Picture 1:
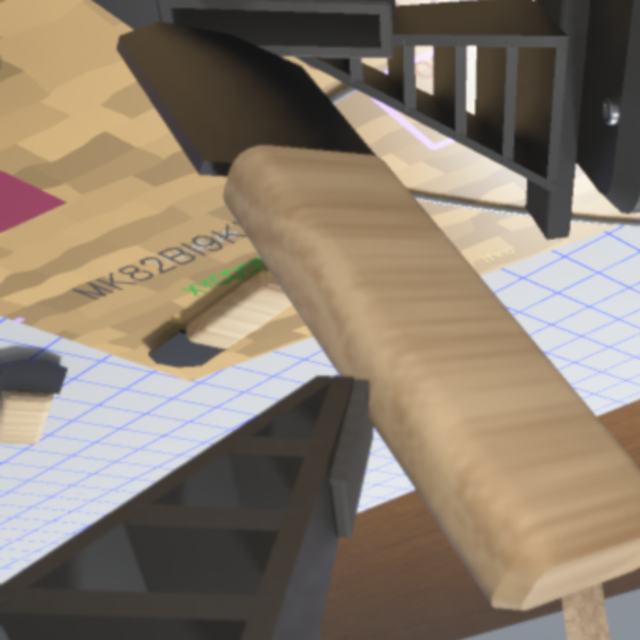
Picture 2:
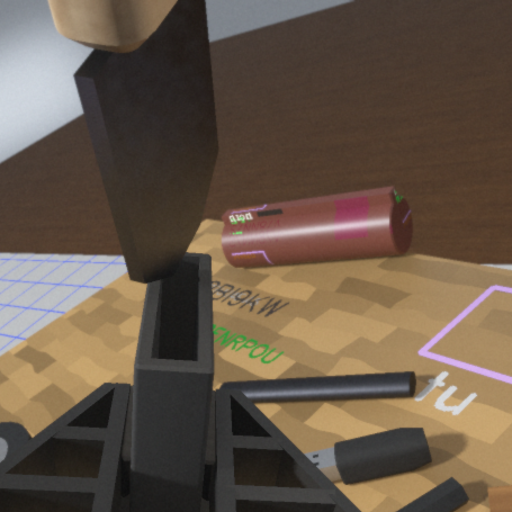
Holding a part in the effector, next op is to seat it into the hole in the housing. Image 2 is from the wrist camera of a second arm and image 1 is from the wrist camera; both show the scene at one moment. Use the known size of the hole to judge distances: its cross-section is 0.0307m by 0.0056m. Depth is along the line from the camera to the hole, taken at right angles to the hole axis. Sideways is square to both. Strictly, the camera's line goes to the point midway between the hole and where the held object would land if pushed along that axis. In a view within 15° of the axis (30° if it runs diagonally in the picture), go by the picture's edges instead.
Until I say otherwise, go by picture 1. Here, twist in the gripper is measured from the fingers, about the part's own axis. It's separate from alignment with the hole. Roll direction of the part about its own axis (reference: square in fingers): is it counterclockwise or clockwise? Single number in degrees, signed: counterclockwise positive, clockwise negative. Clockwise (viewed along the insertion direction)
-26
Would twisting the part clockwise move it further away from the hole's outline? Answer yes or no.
Yes
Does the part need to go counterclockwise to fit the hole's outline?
Yes
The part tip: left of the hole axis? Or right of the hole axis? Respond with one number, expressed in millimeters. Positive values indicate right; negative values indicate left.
-11.5
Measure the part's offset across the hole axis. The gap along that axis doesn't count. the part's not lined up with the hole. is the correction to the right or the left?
to the right
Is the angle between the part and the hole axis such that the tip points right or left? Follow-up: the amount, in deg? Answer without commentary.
Left, 27 deg
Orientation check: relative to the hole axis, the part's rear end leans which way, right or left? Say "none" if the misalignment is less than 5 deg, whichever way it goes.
Right
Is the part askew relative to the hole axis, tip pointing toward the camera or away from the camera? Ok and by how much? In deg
Toward, 1 deg
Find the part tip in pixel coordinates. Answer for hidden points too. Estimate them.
[195, 31]
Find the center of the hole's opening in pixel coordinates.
[279, 28]
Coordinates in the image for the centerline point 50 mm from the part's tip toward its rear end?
[343, 228]
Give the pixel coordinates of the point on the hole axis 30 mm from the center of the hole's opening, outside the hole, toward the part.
[268, 112]
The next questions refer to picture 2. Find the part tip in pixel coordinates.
[184, 248]
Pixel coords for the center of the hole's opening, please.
[178, 300]
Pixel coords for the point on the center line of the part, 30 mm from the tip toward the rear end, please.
[154, 71]
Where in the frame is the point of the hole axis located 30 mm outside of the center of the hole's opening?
[194, 68]
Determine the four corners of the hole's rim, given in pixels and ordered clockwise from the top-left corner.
[163, 254], [199, 256], [198, 361], [150, 358]
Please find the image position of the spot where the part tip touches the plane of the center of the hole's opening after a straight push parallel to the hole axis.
[182, 264]
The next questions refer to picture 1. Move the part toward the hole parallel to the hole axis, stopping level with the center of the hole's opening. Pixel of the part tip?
[197, 24]
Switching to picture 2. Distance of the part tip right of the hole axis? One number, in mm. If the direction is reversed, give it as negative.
0.2
